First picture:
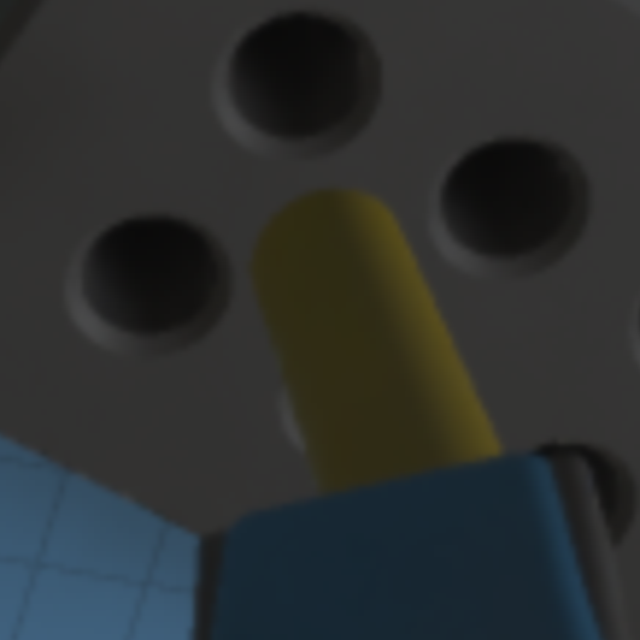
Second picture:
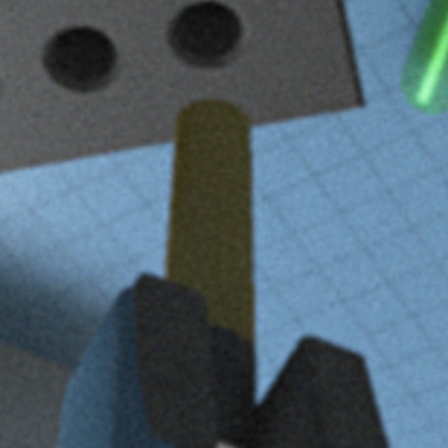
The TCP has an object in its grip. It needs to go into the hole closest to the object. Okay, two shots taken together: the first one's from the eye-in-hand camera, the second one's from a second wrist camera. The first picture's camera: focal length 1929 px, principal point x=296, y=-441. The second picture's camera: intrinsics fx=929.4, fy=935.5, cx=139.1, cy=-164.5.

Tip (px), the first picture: x=326, y=256
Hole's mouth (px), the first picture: x=297, y=84
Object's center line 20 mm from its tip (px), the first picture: x=402, y=455
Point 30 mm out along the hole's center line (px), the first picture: x=342, y=334
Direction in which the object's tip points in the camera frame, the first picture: [-0.21, -0.23, 0.95]
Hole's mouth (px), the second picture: x=208, y=34
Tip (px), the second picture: x=213, y=125
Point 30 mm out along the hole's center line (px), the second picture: x=214, y=168
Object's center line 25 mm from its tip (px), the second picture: x=208, y=290
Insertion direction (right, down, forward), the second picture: [0.04, -0.38, 0.92]
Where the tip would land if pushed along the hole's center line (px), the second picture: x=209, y=33
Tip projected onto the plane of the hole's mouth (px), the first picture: x=296, y=85
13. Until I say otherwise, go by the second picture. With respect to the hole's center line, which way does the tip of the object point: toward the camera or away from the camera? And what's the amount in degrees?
Toward, 6°
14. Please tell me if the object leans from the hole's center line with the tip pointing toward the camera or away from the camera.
Toward
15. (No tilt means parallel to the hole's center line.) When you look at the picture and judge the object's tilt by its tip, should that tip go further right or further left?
The tip should go further left.
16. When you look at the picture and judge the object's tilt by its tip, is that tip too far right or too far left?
The tip is too far right.
